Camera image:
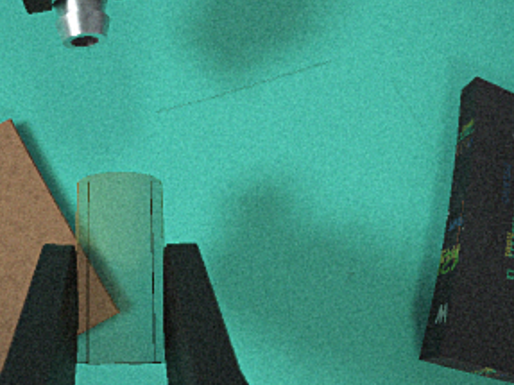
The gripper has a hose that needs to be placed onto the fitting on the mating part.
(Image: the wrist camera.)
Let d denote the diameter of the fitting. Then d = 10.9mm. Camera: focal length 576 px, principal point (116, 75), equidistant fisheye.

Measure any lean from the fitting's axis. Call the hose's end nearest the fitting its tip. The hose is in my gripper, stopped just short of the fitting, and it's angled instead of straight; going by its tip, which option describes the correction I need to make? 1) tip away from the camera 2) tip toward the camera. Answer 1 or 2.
2

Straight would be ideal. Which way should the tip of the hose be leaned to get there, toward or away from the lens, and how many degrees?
Toward the lens, 9.1°

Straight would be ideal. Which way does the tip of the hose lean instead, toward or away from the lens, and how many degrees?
Away from the lens, 9.1°

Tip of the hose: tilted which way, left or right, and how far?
6.6° to the right

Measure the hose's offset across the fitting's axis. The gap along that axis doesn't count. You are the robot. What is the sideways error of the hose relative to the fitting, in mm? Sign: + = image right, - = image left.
+3.2 mm

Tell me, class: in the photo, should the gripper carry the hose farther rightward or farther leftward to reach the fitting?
It should carry it farther leftward.
